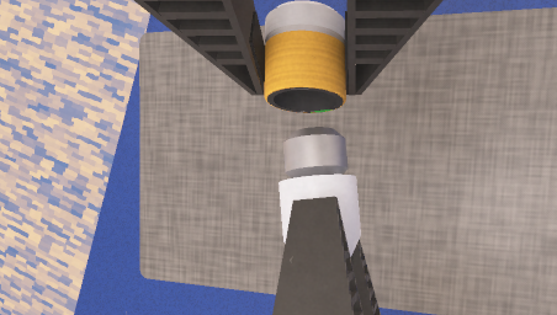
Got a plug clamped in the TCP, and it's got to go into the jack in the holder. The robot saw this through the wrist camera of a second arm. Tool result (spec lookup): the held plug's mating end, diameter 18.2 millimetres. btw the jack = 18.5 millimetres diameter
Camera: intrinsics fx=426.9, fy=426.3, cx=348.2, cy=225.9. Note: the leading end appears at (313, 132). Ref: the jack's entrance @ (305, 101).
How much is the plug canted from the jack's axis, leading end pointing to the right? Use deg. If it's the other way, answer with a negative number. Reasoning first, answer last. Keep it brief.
Leading end at (313, 132)
10 mm back along its center line: (316, 166)
If it were straight, that would be at (313, 166)
The difference has a component of 3.1 px to the right
At about 3.45 px/mm, that's 3.1 / 3.45 = 0.9 mm
Its rear end leans asin(0.9 / 10) = 5° that way, so its leading end points to the left
=> -5
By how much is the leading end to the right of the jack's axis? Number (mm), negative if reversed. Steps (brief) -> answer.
Leading end at (313, 132), jack at (305, 101)
Gap along the axis ≈ 8.9 mm
Pushed straight in, it lands at (313, 102)
Its miss has a component of 8.2 px to the right
Scale that way ≈ 3.46 px/mm
Offset = 8.2 / 3.46 = 2.4 mm
=> +2.4
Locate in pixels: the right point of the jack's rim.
(337, 102)
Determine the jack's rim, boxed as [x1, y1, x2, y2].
[273, 89, 337, 110]
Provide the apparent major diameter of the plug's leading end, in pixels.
44 px
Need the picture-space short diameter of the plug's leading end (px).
10 px
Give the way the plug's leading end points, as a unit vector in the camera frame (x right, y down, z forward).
[-0.08, -1.00, 0.01]
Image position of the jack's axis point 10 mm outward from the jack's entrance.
(305, 135)
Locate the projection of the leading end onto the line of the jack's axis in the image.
(305, 131)
